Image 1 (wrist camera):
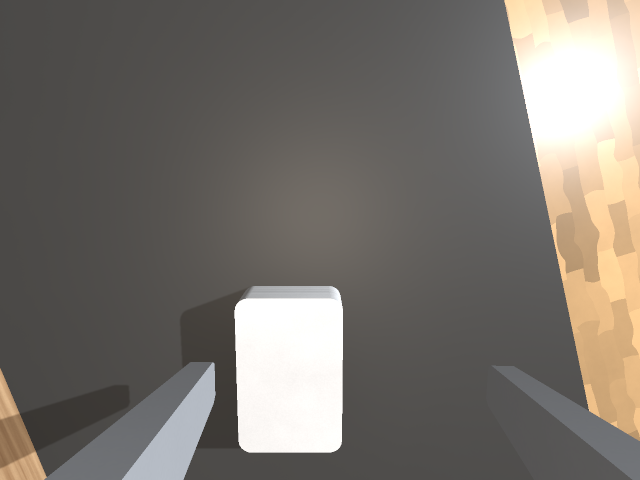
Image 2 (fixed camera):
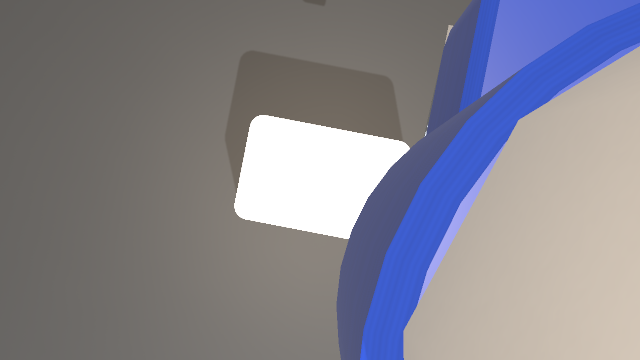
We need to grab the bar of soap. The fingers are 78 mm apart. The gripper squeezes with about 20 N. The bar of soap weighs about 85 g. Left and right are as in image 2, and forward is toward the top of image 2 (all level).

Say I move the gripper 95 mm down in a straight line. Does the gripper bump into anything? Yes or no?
Yes
